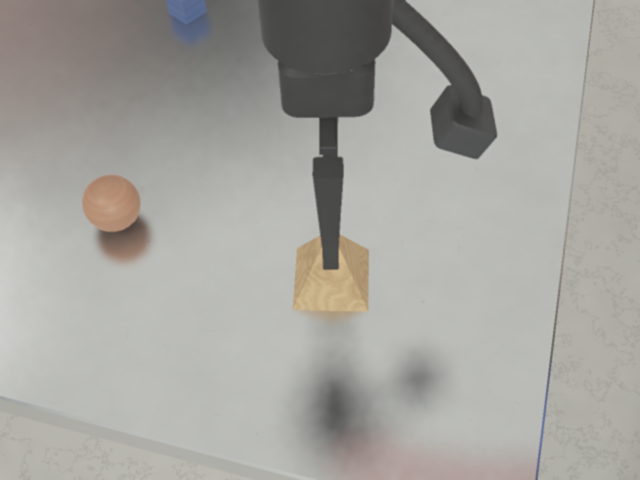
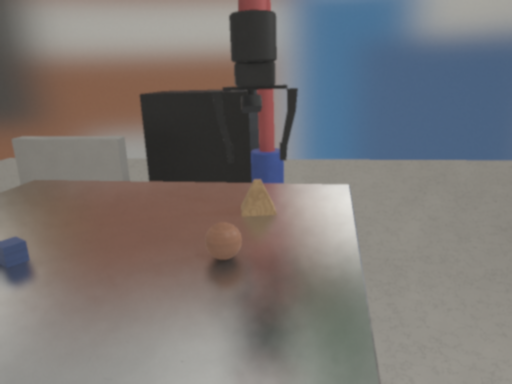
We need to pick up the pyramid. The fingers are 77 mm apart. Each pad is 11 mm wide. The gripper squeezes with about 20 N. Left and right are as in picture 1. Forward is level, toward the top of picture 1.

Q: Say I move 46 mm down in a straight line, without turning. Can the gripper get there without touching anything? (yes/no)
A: yes
